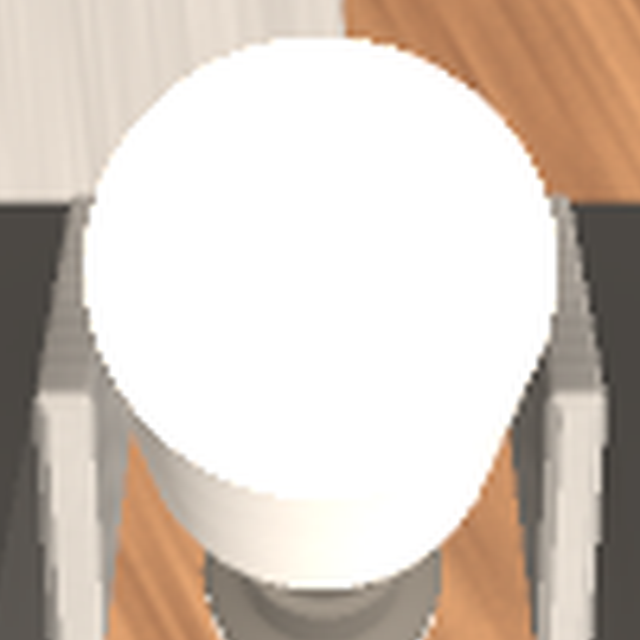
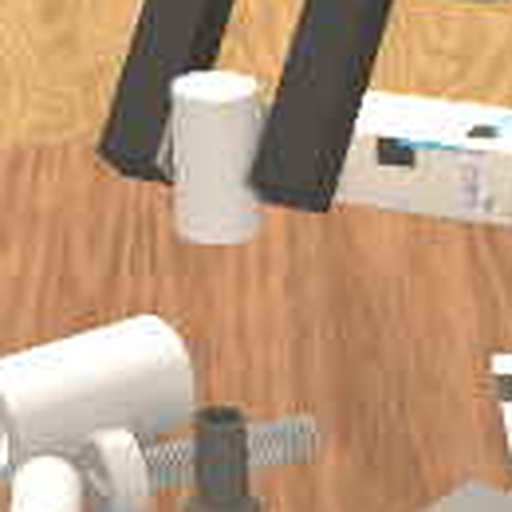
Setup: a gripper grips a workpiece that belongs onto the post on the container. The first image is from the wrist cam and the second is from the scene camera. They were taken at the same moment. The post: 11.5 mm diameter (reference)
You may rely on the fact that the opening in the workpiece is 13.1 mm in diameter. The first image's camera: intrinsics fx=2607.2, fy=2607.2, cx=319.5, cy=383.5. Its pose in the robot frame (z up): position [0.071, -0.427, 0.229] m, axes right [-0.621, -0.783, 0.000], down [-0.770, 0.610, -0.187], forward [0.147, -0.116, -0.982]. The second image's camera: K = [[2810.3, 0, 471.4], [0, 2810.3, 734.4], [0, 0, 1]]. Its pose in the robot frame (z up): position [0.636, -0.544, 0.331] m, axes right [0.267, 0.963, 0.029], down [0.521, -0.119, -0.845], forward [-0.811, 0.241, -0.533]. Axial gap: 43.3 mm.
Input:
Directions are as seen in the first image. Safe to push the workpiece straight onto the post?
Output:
Yes. It's lined up and straight, so guide it straight on.
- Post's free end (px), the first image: (323, 528)
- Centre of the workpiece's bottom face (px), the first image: (319, 412)
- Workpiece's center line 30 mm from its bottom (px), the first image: (320, 271)
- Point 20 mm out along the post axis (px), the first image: (323, 482)
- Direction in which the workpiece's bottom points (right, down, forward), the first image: [0.00, 0.18, 0.98]
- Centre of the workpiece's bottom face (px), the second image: (217, 229)
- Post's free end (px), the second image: (220, 416)
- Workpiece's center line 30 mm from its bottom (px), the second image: (214, 91)
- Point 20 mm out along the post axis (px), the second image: (218, 332)
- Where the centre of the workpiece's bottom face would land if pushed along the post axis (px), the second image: (221, 416)
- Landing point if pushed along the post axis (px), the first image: (319, 530)
